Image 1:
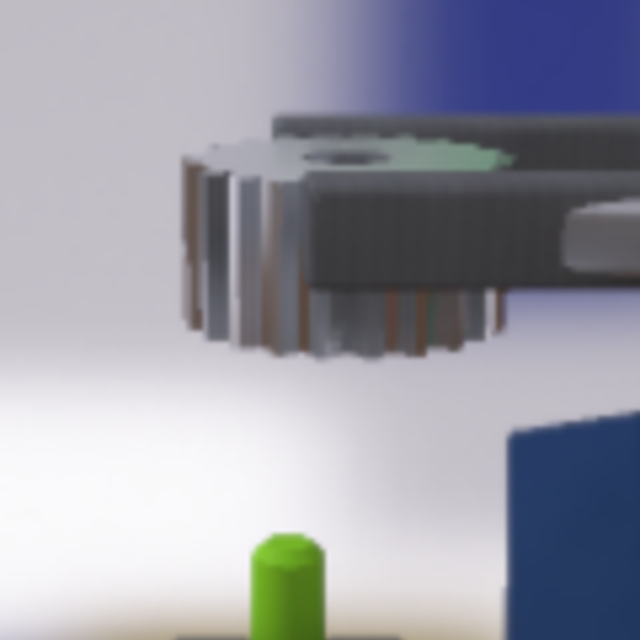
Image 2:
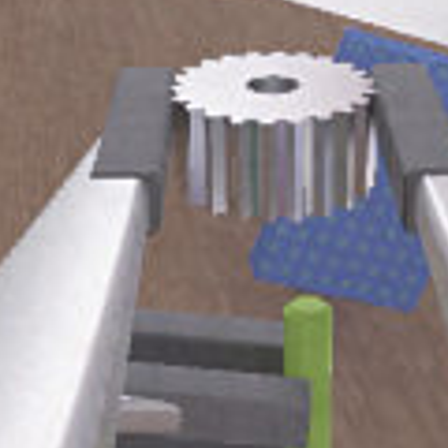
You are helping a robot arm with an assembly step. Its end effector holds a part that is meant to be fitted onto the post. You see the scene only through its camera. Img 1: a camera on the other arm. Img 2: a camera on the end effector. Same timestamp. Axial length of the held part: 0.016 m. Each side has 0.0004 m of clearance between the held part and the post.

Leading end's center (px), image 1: (344, 318)
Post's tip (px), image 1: (288, 541)
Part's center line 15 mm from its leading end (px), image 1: (347, 163)
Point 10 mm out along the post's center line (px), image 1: (289, 452)
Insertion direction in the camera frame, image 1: [0.00, 0.92, 0.39]
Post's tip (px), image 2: (308, 304)
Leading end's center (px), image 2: (273, 177)
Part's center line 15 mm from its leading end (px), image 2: (272, 88)
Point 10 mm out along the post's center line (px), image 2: (308, 251)
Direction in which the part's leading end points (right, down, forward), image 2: [0.03, 0.95, 0.31]
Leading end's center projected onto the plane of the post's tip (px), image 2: (274, 319)
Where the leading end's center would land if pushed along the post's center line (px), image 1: (338, 560)
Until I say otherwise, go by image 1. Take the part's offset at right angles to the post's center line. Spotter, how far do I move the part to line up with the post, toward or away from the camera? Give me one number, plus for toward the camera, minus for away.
-5.4 mm
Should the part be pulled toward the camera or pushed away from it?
pushed
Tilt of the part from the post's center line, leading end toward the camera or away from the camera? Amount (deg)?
0°
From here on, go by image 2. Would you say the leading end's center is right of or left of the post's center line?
Left
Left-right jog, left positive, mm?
-5.6 mm
